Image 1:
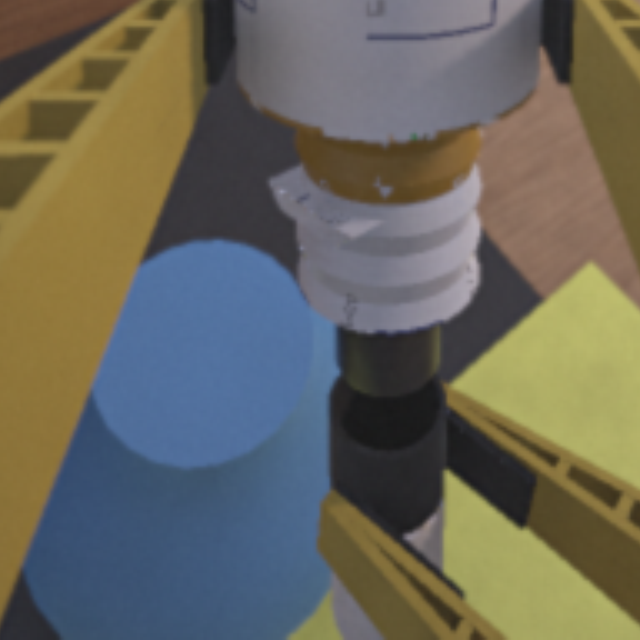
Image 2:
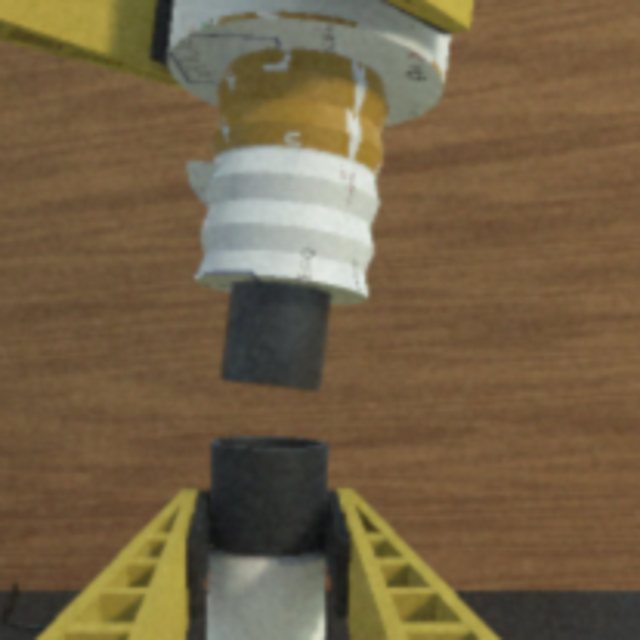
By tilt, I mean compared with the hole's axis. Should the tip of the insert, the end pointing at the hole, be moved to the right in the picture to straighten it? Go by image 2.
Yes
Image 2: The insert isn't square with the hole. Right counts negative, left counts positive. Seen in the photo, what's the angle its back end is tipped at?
-5.3°
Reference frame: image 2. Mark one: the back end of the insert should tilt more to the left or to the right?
left
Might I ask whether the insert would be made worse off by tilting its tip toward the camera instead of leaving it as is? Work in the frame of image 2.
Yes
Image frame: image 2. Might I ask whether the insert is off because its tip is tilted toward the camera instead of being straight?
Yes
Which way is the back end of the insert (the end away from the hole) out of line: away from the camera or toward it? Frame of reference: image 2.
Away from the camera
